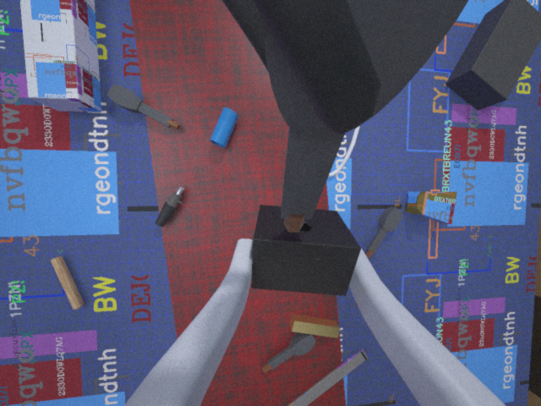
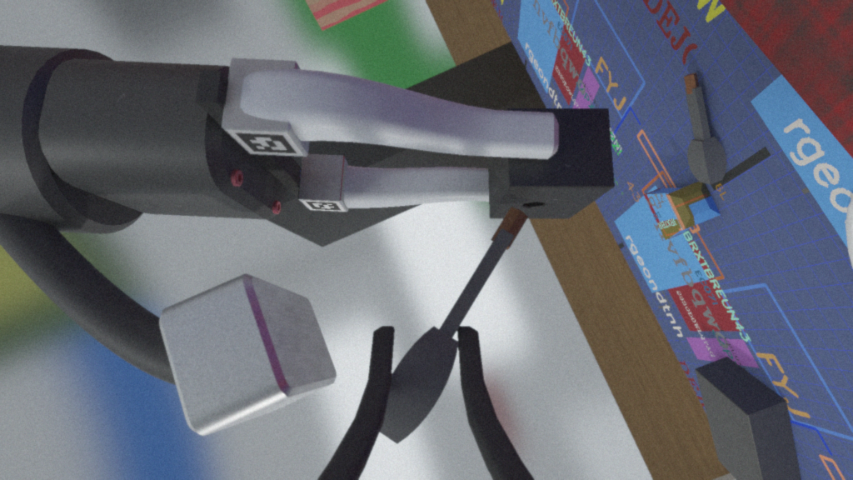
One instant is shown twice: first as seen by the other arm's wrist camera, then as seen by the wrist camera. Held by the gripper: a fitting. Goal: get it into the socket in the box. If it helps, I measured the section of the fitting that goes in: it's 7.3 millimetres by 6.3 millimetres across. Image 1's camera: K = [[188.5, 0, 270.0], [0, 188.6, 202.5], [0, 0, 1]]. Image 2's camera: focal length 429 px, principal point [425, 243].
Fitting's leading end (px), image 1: [293, 224]
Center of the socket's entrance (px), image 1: [302, 226]
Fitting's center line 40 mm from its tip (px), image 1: [314, 134]
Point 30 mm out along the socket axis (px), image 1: [314, 153]
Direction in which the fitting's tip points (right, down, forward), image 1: [-0.01, 0.55, 0.83]
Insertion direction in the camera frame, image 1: [-0.07, 0.91, 0.41]
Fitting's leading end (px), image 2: [518, 213]
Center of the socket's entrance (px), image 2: [533, 205]
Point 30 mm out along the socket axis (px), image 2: [538, 296]
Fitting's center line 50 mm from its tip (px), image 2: [435, 349]
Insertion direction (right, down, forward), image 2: [0.00, -0.99, 0.17]
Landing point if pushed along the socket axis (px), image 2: [518, 201]
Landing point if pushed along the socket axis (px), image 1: [291, 233]
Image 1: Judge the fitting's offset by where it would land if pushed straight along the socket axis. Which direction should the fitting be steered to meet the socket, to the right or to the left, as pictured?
It should be steered to the right.
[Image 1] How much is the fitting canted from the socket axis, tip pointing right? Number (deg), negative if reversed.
-3
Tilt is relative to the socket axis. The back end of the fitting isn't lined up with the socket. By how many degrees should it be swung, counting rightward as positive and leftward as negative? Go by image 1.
-3°
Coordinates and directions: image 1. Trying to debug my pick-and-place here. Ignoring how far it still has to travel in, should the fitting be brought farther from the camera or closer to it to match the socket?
Farther
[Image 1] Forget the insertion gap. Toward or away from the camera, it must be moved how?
Away from the camera
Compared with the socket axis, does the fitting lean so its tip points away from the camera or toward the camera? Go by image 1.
Away
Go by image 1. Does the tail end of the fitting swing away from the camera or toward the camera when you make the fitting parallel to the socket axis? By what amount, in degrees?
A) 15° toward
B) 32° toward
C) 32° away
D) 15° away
C
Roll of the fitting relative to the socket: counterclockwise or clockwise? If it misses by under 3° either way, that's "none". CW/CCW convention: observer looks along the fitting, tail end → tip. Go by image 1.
none
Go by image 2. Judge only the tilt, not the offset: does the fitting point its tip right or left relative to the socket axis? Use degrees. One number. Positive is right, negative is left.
31
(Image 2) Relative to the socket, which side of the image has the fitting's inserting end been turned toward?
Right
